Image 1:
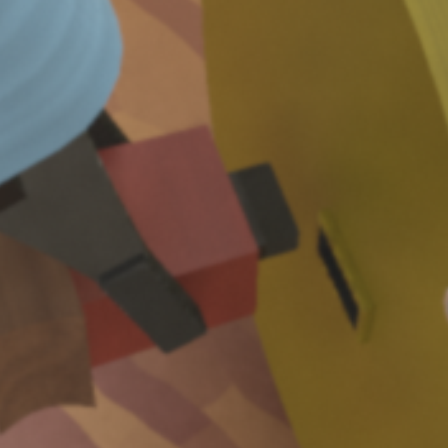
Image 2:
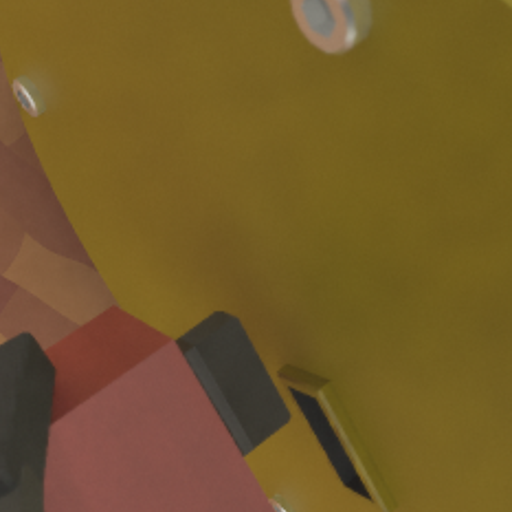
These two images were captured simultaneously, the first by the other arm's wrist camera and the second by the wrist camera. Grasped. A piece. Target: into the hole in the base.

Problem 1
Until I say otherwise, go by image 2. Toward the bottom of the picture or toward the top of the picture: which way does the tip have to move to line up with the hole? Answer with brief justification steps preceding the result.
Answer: Tip at (257, 363), hole at (330, 444)
Gap along the axis ≈ 3.3 mm
Pushed straight in, it lands at (278, 346)
Its miss has a component of 108.8 px toward the top of the picture
Scale that way ≈ 8.44 px/mm
Offset = 108.8 / 8.44 = 12.9 mm
Answer: down
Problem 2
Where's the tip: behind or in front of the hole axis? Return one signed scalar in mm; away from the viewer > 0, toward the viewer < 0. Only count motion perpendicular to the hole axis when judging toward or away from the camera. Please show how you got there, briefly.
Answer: Image 2: tip at (257, 363), hole at (330, 444)
Image 1: tip at (284, 204), hole at (337, 277)
Let g be the gap along the axis, d the offset away from image 2's camera, and s the offset downward in image 2
s ≈ -12.9 mm
In image 2 it looks 0.2 mm out along the axis: 0.95 g + 0.3 d + 0.02 s = 0.2
In image 1 it looks -13.6 mm across the axis (down is positive): 0.91 d + 0.42 s = -13.6
Solving: g = 3.3 mm, d = -9.0 mm
Answer: -9.0
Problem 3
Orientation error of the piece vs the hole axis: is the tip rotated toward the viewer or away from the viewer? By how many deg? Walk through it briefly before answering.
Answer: If it were straight, the piece would be seen about 73° from end-on
It's seen about 75° from end-on
Its back end leans 75 - 73 = 2° away from the viewer, so its tip points toward the viewer
Answer: 2 deg toward
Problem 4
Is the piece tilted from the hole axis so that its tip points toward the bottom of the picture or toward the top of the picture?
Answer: down
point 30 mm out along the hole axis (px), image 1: (159, 327)
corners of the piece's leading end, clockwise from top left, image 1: (270, 163), (299, 232), (298, 246), (269, 178)
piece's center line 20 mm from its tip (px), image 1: (167, 238)
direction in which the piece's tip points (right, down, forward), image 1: [0.95, -0.29, 0.08]
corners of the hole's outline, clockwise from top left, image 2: (287, 385), (316, 398), (374, 502), (344, 485)
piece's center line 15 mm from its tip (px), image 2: (153, 441)
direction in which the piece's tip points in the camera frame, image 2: [0.80, -0.58, 0.16]
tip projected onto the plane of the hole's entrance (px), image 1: (303, 199)
